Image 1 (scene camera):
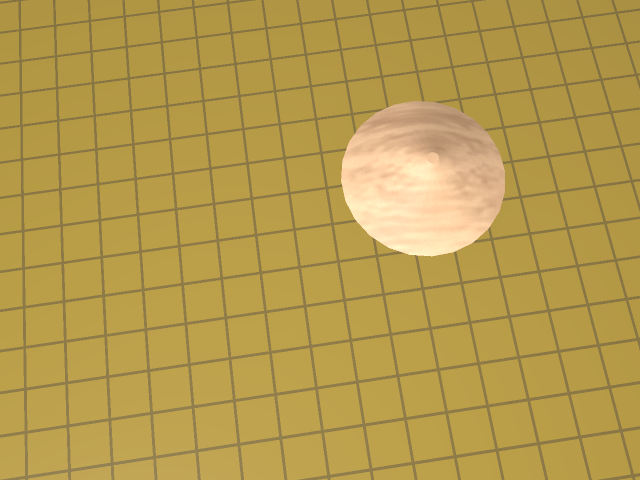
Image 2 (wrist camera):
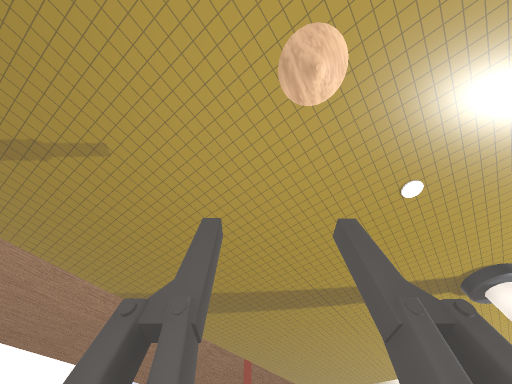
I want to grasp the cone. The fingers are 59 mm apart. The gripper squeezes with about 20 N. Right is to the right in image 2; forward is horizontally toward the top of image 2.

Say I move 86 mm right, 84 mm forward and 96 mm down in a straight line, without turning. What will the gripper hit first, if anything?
Nothing
